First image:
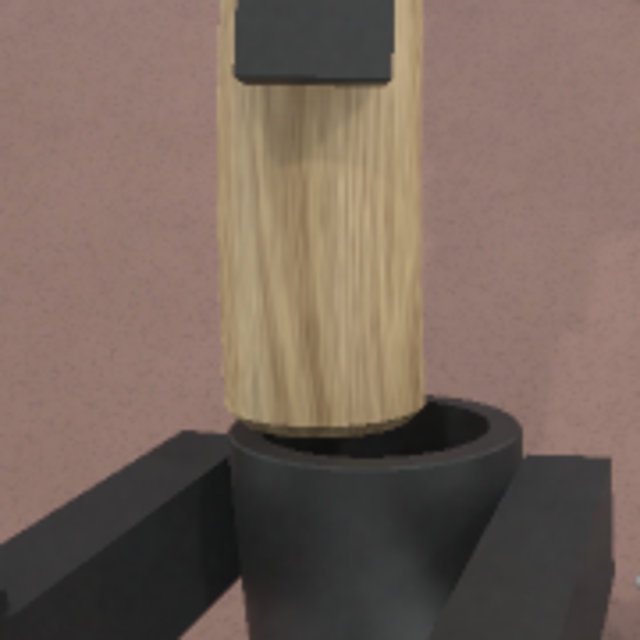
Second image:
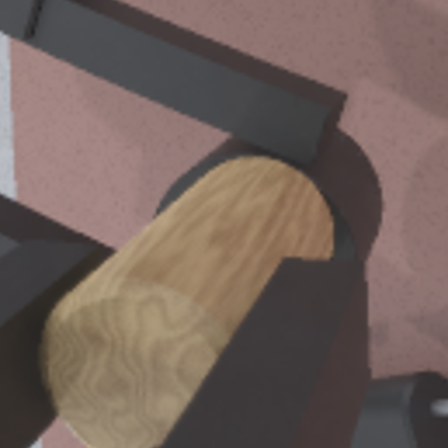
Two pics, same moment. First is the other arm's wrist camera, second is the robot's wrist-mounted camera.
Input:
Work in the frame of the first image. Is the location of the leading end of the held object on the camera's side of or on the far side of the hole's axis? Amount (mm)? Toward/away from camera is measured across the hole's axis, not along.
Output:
far side, 2.5 mm
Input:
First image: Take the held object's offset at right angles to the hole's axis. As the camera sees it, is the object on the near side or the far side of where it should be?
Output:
the far side
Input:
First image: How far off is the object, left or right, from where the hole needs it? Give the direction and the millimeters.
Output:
6.8 mm left
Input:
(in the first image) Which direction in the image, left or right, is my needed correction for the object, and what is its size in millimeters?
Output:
Right, 6.8 mm
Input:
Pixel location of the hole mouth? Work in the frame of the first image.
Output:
(374, 425)
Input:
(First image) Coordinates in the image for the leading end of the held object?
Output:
(325, 415)
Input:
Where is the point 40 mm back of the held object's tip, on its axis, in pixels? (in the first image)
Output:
(319, 128)
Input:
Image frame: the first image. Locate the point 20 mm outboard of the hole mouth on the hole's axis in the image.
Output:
(369, 283)
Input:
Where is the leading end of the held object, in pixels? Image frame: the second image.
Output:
(261, 227)
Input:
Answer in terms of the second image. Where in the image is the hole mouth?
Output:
(250, 259)
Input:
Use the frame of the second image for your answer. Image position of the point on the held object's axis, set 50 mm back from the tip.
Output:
(184, 324)
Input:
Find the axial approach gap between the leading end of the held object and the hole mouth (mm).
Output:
1.0 mm
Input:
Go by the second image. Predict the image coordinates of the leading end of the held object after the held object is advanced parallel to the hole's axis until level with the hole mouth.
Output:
(262, 226)
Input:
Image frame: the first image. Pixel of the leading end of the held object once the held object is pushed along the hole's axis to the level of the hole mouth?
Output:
(326, 422)
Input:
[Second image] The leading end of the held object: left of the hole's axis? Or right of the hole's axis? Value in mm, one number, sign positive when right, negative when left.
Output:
2.6
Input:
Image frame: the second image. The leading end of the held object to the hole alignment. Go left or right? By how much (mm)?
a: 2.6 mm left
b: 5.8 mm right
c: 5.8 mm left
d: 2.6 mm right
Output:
a
